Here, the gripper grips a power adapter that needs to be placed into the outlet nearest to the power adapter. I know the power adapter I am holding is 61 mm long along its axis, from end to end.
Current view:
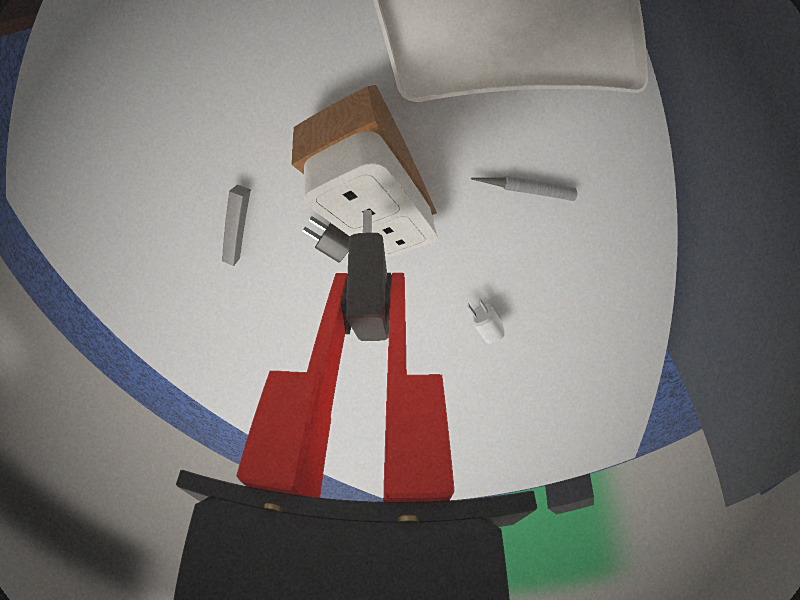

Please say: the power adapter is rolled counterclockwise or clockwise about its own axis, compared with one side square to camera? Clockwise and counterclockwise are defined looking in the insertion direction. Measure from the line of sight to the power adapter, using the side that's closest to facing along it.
Counterclockwise
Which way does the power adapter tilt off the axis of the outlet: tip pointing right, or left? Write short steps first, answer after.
Tip at (369, 225)
50 mm back along its center line: (369, 309)
If it were straight, that would be at (383, 310)
The difference has a component of 13.4 px left
At about 2.03 px/mm, that's 13.4 / 2.03 = 6.6 mm
Its tail end leans asin(6.6 / 50) = 8° that way, so its tip points right
=> Right
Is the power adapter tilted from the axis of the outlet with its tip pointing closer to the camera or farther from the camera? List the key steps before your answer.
Tip at (369, 225)
50 mm back along its center line: (369, 309)
If it were straight, that would be at (383, 310)
The difference has a component of 2.2 px closer to the camera
At about 0.55 px/mm, that's 2.2 / 0.55 = 4.0 mm
Its tail end leans asin(4.0 / 50) = 5° that way, so its tip points farther from the camera
=> Farther
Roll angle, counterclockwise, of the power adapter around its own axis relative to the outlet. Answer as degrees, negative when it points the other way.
-23
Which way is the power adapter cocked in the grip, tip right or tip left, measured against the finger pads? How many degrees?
2° left
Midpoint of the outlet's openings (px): (359, 204)
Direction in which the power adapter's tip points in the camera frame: [-0.04, -0.93, 0.37]
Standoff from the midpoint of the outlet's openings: 16.3 mm
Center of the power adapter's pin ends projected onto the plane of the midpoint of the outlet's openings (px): (366, 201)
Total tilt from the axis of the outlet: 9°
